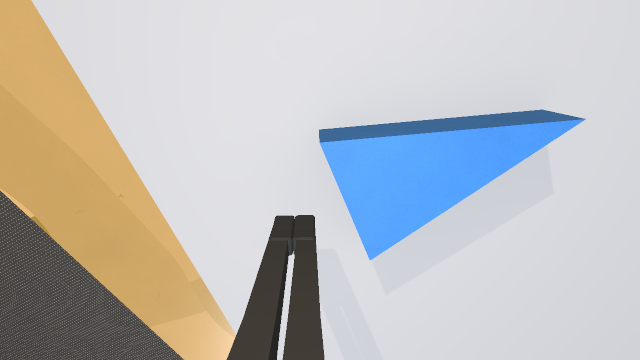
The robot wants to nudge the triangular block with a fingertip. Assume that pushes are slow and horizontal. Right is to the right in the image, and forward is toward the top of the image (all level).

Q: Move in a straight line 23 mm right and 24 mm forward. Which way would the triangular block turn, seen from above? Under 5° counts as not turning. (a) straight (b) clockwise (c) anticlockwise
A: b

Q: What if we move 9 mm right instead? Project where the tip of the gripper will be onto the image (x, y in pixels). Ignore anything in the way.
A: (317, 223)

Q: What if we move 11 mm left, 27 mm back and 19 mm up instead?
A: (267, 306)
